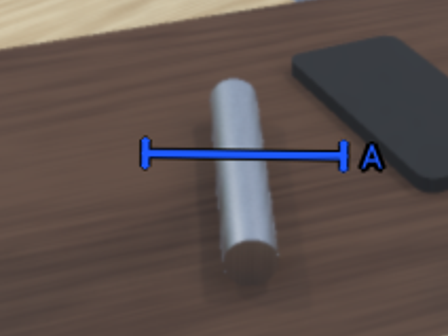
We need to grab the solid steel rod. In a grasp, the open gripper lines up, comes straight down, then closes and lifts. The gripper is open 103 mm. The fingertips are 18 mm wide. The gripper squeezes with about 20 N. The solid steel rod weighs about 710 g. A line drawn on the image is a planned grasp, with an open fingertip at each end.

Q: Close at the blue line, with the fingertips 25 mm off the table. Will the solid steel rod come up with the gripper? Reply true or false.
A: false
